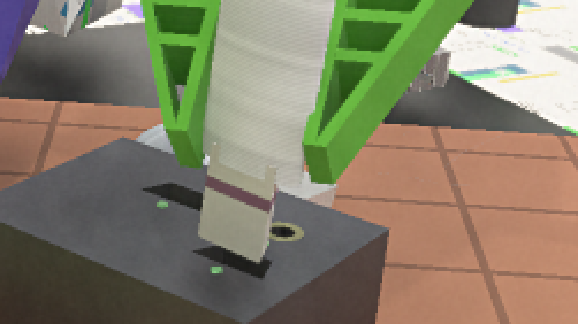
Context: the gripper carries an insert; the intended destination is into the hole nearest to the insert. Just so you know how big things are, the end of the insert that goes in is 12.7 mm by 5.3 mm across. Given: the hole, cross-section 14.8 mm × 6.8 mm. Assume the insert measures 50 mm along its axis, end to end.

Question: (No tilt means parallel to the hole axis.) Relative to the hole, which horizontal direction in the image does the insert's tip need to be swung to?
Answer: Right

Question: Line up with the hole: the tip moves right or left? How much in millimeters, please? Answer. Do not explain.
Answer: Right, 0.3 mm

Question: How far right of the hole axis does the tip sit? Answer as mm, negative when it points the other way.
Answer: -0.3

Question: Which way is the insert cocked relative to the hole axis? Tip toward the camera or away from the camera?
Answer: Away

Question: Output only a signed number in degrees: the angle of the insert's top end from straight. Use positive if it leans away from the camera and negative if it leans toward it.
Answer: -3

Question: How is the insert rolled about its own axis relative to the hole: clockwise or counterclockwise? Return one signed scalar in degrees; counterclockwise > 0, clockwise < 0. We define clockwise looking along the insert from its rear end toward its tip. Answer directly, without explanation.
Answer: 2

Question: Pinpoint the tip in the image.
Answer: (236, 244)

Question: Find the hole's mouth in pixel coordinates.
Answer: (237, 258)

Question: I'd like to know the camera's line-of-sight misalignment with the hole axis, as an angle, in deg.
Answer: 63°

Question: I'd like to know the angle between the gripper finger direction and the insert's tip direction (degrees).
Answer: 52°

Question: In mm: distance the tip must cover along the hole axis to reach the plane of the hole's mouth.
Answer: 1.5 mm

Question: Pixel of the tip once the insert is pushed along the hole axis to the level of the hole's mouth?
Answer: (235, 252)
